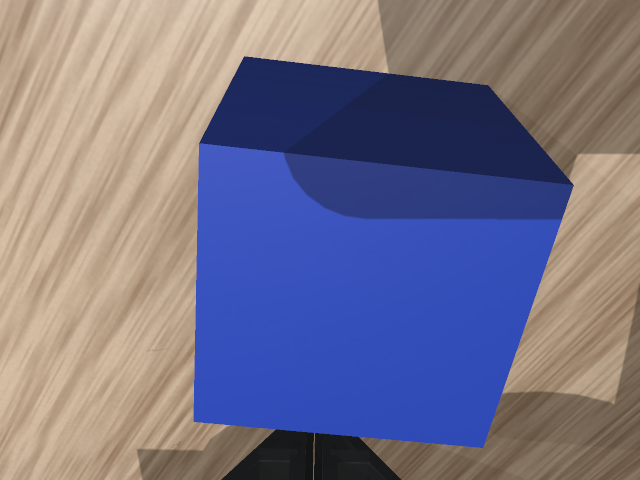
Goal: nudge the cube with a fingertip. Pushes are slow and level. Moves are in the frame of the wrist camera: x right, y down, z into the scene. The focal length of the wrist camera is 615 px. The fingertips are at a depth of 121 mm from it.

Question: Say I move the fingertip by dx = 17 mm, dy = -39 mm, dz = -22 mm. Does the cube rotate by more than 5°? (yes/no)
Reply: yes

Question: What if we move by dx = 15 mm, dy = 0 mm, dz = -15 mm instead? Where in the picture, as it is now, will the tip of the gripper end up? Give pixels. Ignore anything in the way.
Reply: [402, 458]

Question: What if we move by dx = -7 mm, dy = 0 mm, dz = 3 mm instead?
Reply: [279, 429]

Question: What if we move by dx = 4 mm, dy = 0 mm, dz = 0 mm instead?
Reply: [332, 434]
